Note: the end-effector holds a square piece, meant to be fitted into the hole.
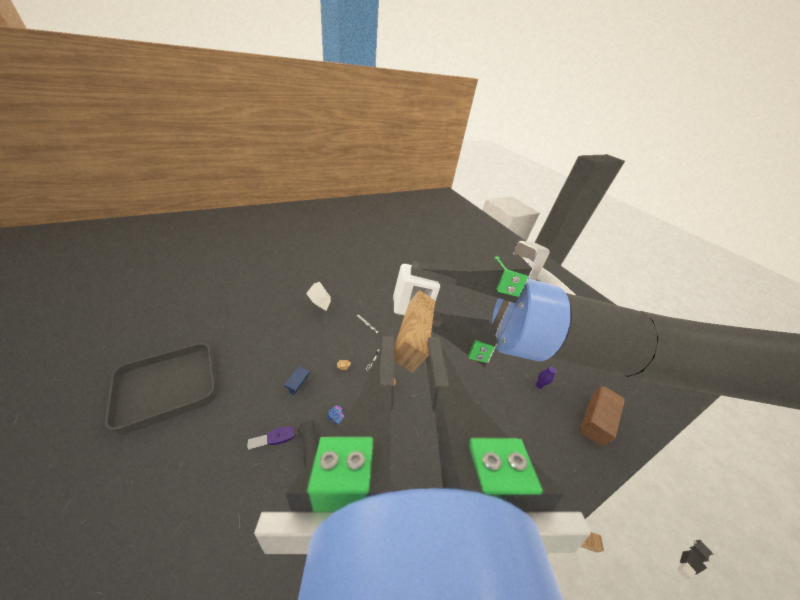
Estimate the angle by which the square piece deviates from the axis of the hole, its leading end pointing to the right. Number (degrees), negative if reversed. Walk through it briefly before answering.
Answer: Leading end at (421, 302)
50 mm back along its center line: (413, 338)
If it were straight, that would be at (429, 342)
The difference has a component of 14.9 px to the left
At about 1.7 px/mm, that's 14.9 / 1.7 = 8.8 mm
Its back end leans asin(8.8 / 50) = 10° that way, so its leading end points to the right
Final answer: 10
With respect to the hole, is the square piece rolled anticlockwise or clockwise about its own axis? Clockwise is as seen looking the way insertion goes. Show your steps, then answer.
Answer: Across its leading end, its midline runs from (413, 297) to (429, 307)
Matched to the hole, that would run from (412, 299) to (430, 305)
So it's rolled about 19° clockwise
Final answer: Clockwise
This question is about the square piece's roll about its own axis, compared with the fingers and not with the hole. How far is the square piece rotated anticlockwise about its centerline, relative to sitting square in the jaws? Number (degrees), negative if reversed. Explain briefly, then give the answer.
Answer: Across its leading end, its midline runs from (413, 297) to (429, 307)
Square in the fingers, that would run from (411, 301) to (431, 303)
So it's rolled about 30° clockwise
Final answer: -30
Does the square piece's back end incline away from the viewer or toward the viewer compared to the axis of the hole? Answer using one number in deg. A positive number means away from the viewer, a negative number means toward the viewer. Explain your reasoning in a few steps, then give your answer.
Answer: Leading end at (421, 302)
50 mm back along its center line: (413, 338)
If it were straight, that would be at (429, 342)
The difference has a component of 6.1 px toward the viewer
At about 1.39 px/mm, that's 6.1 / 1.39 = 4.4 mm
Its back end leans asin(4.4 / 50) = 5° that way, so its leading end points away from the viewer
Final answer: -5
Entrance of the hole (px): (420, 296)
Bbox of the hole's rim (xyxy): [408, 285, 433, 306]
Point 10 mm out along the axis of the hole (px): (421, 302)
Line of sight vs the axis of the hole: 28 degrees
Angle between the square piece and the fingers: 12 degrees
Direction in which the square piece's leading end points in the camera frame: [0.16, -0.42, 0.89]
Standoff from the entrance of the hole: 10.1 mm
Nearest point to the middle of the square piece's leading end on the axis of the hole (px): (421, 302)
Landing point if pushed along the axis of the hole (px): (420, 296)
